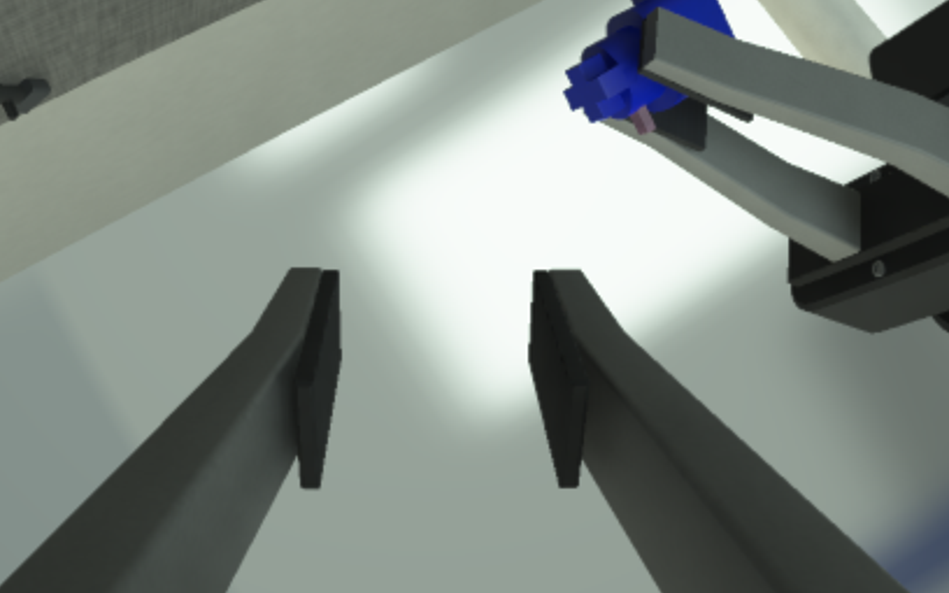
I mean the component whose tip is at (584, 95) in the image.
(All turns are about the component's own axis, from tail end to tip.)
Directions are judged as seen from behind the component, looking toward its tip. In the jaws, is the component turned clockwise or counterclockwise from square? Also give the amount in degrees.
Counterclockwise, 12.0°
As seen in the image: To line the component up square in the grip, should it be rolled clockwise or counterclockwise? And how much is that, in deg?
Counterclockwise, 12.0°
